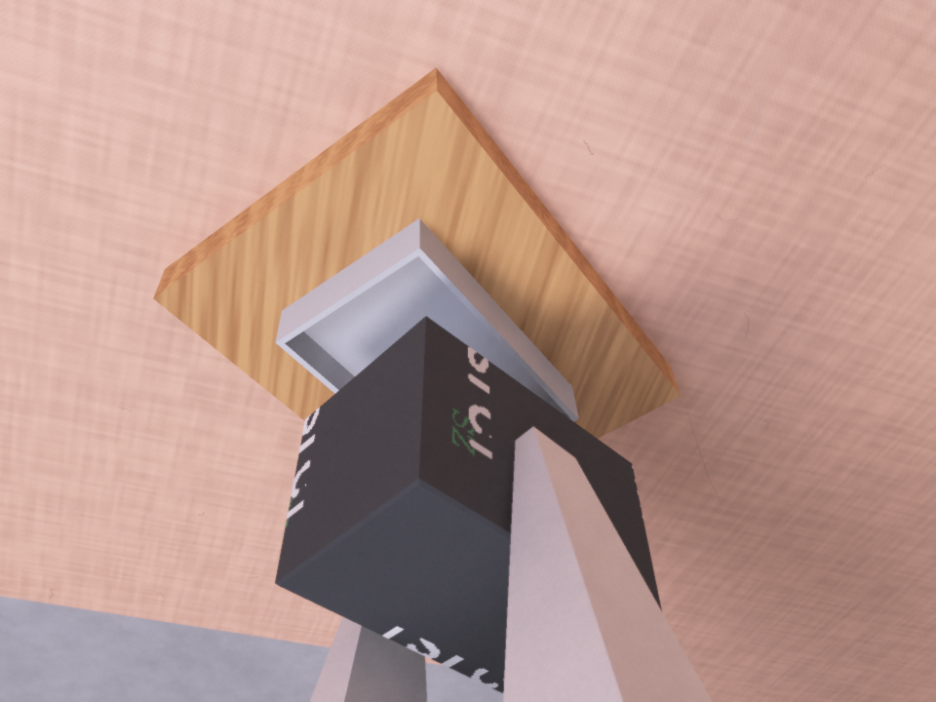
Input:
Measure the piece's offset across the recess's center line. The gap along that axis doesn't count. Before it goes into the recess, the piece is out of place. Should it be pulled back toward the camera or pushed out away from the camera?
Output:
Pushed out
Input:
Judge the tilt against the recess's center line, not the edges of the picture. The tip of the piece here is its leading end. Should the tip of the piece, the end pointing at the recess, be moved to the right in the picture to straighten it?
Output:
No
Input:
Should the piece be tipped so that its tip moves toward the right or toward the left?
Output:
Its tip should move toward the left.
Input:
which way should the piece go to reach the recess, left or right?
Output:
left
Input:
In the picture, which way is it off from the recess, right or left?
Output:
right
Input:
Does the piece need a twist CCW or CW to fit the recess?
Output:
It needs a 10° twist CW.
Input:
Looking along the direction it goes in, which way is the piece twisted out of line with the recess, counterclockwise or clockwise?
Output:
It's twisted 10° counterclockwise out of line.
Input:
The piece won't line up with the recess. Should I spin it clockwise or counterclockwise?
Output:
Spin it 10° clockwise.
